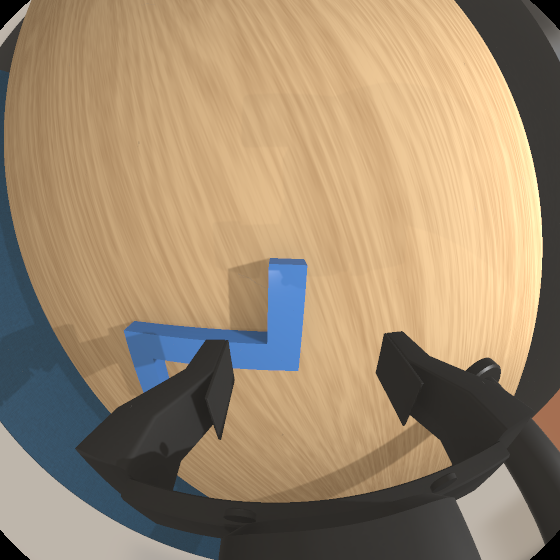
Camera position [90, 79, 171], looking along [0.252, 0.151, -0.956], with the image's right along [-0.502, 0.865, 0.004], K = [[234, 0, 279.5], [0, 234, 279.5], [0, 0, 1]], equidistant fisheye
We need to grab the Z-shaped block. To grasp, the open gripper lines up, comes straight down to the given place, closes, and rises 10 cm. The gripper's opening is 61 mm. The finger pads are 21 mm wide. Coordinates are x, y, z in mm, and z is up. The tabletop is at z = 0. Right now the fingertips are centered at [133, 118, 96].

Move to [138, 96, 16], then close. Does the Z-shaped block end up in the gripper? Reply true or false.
true

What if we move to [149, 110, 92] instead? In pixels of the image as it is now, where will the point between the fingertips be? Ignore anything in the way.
[271, 375]

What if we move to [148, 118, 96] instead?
[288, 384]

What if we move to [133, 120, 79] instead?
[308, 340]

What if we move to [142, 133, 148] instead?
[352, 498]

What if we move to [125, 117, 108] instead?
[321, 365]

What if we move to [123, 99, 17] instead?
[279, 267]

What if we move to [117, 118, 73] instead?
[321, 305]
